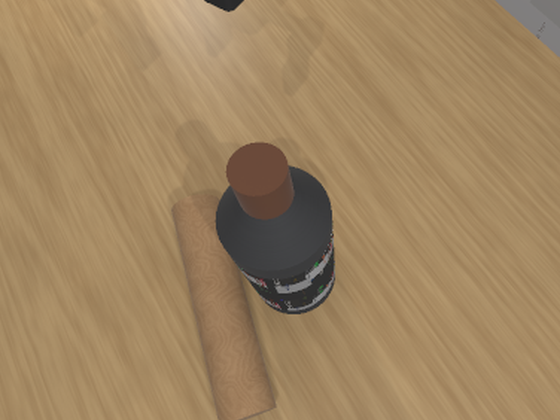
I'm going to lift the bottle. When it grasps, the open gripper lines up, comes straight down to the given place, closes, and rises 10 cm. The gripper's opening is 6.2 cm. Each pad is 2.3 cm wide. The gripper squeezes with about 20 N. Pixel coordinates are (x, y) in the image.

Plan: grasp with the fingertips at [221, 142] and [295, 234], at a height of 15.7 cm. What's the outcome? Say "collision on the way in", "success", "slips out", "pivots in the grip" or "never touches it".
success
